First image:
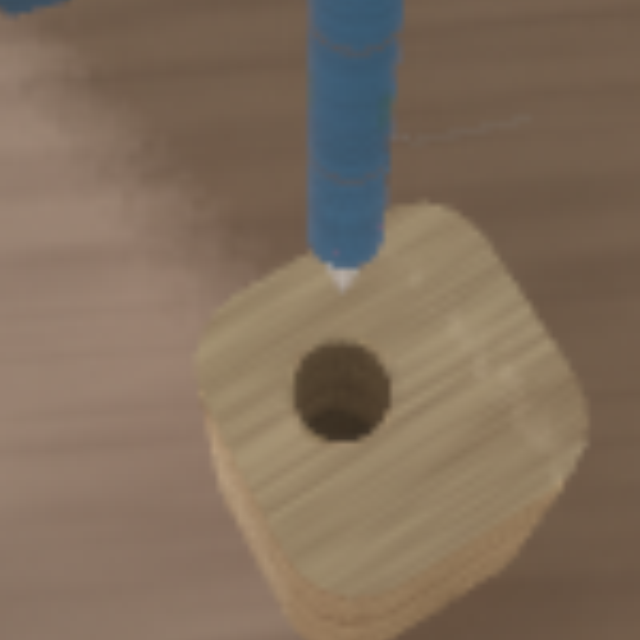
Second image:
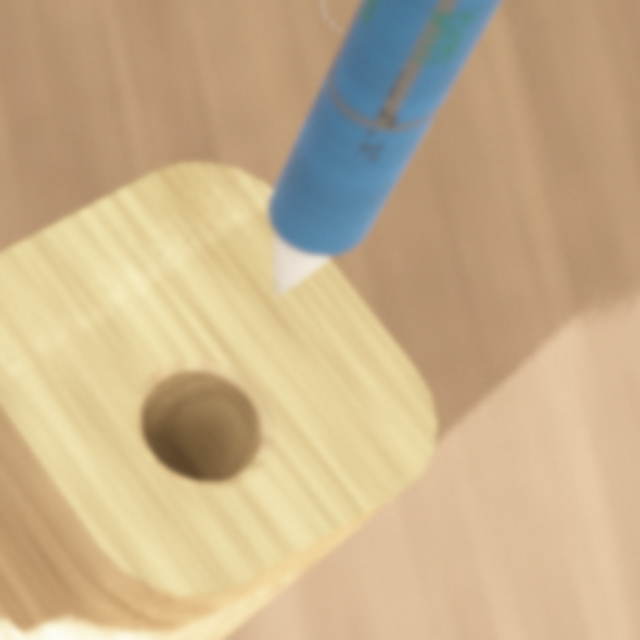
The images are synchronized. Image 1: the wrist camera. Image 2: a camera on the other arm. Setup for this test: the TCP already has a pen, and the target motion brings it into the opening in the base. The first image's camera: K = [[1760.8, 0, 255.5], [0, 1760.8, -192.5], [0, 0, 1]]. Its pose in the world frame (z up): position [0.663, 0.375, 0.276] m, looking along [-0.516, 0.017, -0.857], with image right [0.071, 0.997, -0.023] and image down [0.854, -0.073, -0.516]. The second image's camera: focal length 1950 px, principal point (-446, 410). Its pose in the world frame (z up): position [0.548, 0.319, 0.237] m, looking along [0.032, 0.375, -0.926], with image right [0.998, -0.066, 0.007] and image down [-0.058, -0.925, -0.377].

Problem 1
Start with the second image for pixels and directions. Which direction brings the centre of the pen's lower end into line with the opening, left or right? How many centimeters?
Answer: right, 0.34 cm
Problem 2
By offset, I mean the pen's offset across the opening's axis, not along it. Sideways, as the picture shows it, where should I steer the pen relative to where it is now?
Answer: Further right
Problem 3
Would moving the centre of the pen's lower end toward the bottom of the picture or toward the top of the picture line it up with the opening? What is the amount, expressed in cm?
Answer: up, 0.04 cm
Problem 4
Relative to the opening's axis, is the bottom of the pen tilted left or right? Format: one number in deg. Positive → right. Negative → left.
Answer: +7
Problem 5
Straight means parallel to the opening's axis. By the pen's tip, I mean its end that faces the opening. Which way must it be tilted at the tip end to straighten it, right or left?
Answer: left
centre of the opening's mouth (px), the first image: (341, 389)
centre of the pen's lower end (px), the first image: (342, 288)
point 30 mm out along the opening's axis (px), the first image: (347, 321)
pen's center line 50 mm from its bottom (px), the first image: (354, 42)
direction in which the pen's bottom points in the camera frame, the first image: [0.02, 0.62, 0.79]
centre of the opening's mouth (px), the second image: (203, 422)
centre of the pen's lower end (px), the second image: (278, 291)
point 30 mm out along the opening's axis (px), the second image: (319, 286)
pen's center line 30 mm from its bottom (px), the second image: (378, 97)
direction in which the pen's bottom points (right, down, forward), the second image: [0.12, 0.38, 0.92]
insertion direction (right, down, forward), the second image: [-0.01, 0.38, 0.93]
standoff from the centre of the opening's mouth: 2.99 cm
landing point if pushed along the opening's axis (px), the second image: (168, 426)
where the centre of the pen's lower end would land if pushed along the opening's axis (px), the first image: (337, 359)
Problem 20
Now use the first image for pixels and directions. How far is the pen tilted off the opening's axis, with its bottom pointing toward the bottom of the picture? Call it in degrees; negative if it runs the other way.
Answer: +7
